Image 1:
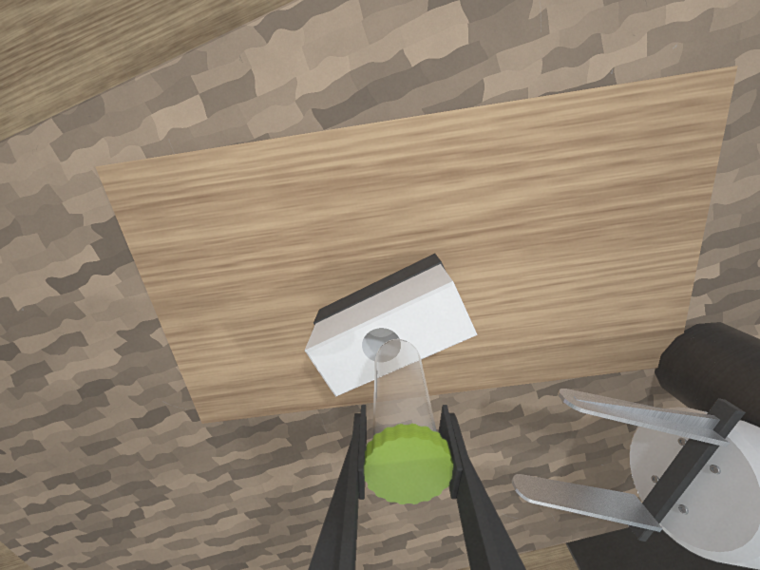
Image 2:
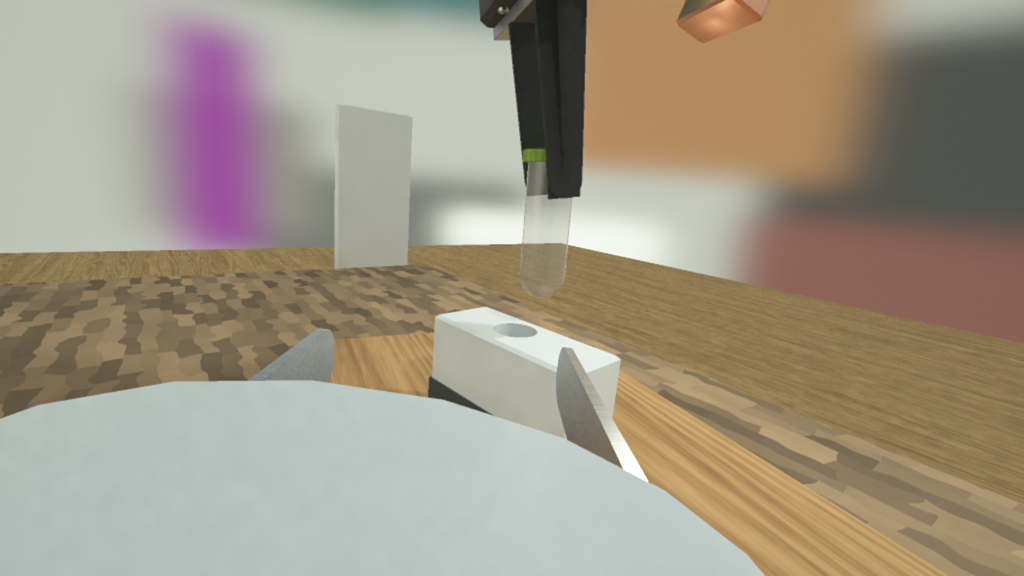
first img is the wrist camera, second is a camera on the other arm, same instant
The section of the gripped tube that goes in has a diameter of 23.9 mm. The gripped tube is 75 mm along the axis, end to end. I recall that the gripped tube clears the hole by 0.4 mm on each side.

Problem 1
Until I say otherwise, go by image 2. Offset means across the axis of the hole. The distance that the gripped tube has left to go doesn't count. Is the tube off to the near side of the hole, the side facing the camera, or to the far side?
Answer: near

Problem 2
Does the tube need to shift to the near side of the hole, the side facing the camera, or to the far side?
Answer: far

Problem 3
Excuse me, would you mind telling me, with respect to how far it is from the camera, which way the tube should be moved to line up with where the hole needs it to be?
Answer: Farther from the camera

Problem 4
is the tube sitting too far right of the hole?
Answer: yes
